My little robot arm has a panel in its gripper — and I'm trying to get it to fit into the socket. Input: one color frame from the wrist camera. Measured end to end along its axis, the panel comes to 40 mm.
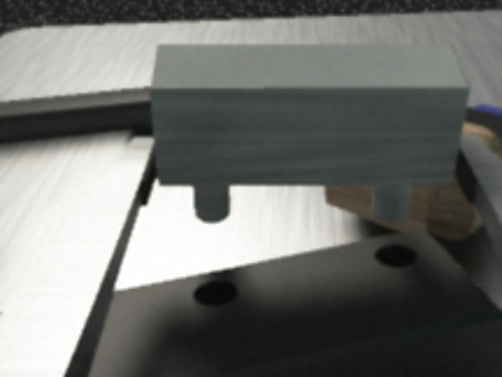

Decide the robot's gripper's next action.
Swing the panel's top 4 degrees left and 14 degrees away from the camera, pivoting on its leading end. Roll it 15 degrees counterclockwise, as seen from its top. Move the panel 1 mm right and 15 mm towards the camera. Then guide it straight in.
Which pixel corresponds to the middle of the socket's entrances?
(308, 273)
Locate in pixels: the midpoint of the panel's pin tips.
(301, 212)
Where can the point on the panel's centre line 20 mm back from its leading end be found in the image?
(304, 143)
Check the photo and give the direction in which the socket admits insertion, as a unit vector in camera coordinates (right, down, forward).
[0.05, 0.93, 0.36]
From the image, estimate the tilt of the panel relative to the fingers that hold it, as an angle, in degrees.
75
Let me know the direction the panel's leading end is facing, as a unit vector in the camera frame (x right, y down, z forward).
[-0.02, 0.82, 0.58]
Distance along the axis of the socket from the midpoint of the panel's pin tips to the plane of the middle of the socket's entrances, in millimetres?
6 mm
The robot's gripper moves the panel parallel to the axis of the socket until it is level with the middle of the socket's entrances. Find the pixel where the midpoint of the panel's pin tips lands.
(302, 236)
